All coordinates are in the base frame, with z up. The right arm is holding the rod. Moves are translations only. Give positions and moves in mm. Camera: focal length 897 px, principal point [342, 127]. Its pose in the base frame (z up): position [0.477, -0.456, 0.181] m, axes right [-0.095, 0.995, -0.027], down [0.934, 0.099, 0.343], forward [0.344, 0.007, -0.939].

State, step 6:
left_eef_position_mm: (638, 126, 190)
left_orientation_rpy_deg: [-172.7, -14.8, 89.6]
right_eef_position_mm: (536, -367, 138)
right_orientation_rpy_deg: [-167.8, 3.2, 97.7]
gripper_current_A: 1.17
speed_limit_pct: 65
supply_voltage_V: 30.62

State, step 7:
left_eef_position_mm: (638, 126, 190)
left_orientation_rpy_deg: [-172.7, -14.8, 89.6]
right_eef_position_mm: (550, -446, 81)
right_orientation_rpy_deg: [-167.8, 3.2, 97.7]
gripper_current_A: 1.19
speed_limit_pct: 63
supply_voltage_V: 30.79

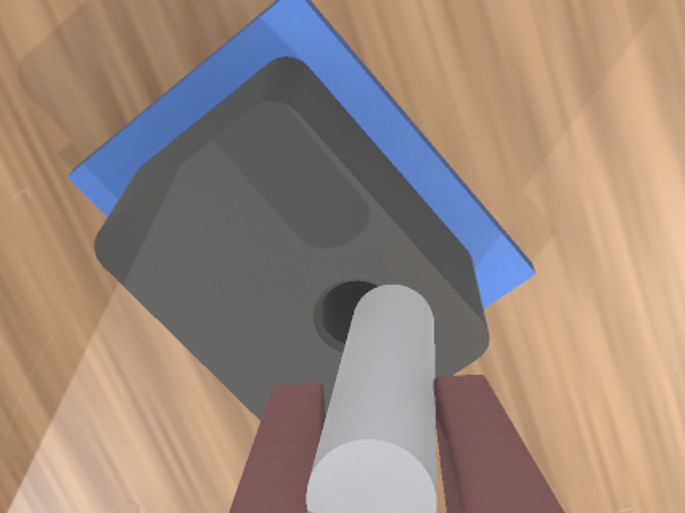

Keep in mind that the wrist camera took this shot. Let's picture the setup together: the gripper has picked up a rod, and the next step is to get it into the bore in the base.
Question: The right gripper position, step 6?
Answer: (536, -367, 138)
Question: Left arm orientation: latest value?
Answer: [-172.7, -14.8, 89.6]
